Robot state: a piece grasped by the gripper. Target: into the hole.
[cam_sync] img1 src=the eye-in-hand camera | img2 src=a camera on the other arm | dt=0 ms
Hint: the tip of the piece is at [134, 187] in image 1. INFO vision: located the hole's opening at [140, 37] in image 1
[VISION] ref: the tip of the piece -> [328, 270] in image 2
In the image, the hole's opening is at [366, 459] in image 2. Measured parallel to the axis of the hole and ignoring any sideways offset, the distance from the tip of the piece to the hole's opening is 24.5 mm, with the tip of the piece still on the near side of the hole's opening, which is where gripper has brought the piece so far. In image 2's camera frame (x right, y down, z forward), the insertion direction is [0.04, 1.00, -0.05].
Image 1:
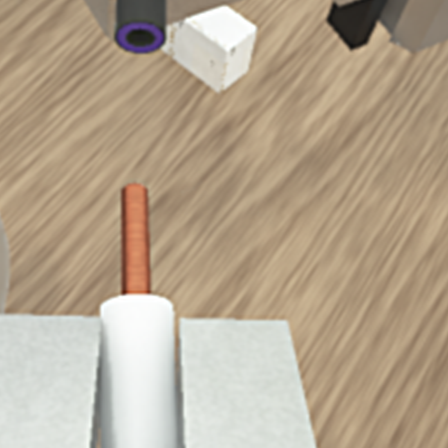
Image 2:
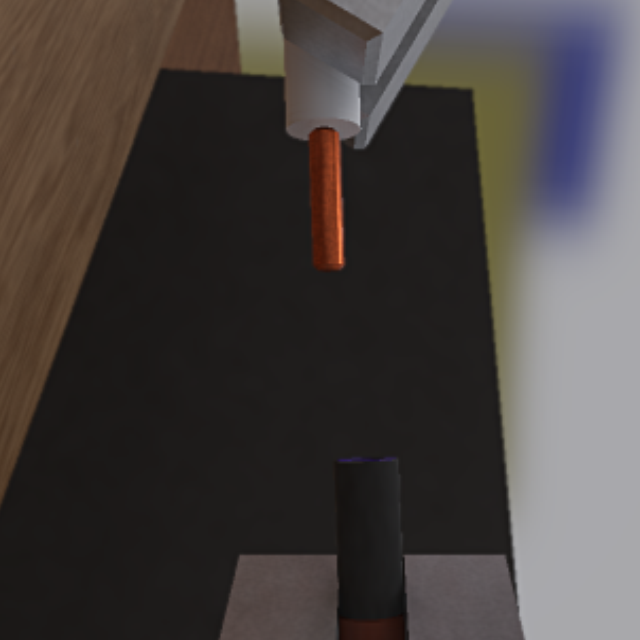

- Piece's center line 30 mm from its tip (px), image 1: [138, 402]
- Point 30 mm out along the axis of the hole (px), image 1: [134, 209]
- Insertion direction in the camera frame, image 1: [0.01, -0.82, 0.57]
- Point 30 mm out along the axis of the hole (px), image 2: [358, 226]
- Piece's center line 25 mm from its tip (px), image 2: [321, 75]
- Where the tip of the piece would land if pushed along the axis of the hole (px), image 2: [335, 461]
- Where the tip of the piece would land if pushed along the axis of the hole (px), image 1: [138, 53]
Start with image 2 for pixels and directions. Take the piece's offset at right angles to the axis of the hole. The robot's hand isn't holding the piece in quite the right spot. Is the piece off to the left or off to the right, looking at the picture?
It's off to the left.
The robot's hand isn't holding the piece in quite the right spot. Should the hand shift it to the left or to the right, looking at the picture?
It should shift it to the right.
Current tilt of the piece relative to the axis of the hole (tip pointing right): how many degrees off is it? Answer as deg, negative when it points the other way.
0
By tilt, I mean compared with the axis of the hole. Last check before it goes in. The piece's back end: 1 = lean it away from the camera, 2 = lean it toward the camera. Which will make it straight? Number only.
1
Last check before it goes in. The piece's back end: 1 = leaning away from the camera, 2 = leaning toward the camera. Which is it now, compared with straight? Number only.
2
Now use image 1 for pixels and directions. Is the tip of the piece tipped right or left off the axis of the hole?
Left
